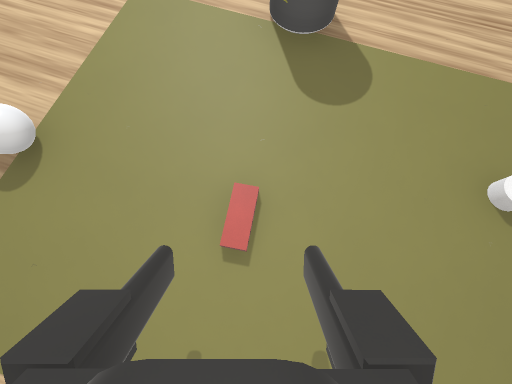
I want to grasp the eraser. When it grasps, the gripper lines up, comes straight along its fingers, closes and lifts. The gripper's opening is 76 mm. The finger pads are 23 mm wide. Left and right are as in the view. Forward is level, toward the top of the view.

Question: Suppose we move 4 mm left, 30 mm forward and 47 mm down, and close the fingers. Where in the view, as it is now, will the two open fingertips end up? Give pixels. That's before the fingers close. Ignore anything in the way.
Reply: (190, 227) and (285, 227)

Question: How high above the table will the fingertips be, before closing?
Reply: 11 mm

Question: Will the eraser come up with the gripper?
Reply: Yes
